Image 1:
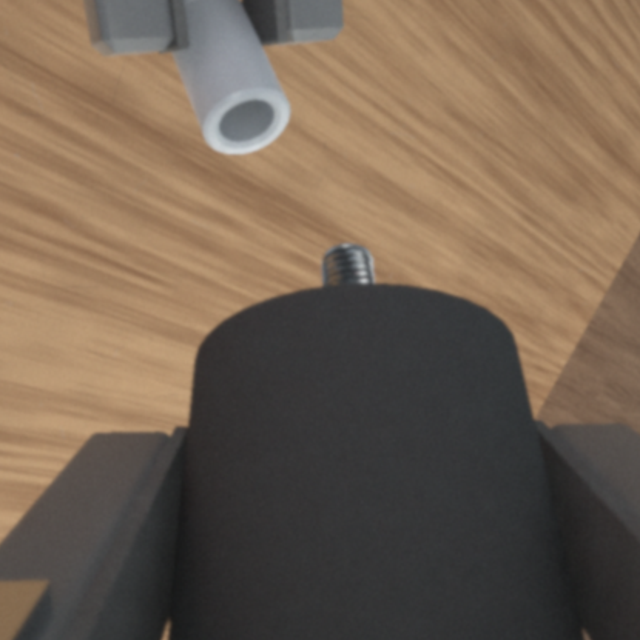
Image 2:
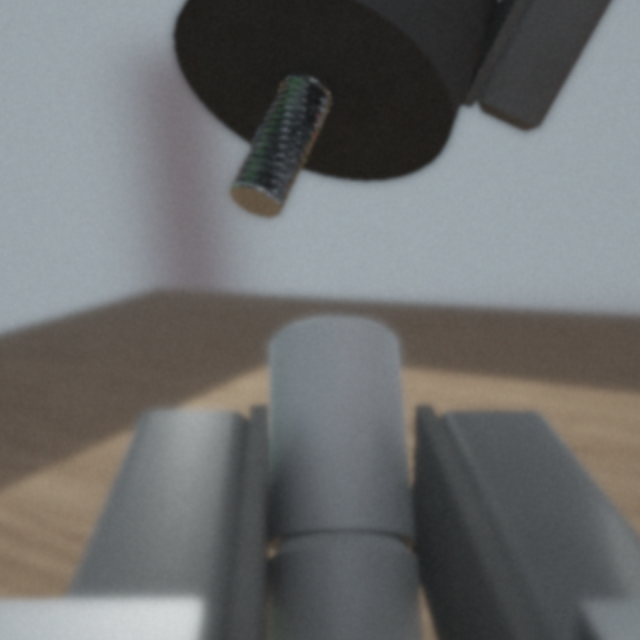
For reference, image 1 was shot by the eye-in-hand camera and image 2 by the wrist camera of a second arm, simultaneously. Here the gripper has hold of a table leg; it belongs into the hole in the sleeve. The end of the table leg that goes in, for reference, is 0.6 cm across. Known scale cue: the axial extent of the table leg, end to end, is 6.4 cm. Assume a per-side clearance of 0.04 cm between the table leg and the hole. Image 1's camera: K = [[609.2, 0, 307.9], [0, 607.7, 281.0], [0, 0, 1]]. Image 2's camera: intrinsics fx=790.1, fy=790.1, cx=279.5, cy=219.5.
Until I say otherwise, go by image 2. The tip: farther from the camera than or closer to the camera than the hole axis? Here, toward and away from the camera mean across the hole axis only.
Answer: farther
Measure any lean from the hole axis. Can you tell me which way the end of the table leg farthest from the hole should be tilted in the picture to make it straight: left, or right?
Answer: Left
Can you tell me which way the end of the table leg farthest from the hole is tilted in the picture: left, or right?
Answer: Right
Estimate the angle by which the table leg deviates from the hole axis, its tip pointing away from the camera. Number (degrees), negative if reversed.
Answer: 4
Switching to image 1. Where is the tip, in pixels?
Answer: (346, 257)
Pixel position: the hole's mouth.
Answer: (248, 125)
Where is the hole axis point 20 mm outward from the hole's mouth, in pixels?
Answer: (310, 268)
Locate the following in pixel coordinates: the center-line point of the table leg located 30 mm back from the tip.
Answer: (364, 530)
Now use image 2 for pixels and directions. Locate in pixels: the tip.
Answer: (254, 202)
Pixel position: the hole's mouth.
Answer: (333, 342)
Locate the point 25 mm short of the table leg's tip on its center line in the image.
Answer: (339, 25)
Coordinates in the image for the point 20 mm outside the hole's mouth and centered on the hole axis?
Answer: (325, 151)
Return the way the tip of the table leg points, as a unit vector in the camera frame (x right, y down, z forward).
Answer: [-0.37, 0.82, -0.44]
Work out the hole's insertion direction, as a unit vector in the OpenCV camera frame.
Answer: [0.00, 0.84, -0.55]
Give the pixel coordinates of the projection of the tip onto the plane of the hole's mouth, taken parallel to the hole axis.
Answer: (251, 365)
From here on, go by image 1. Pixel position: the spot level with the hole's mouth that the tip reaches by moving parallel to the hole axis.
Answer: (294, 145)
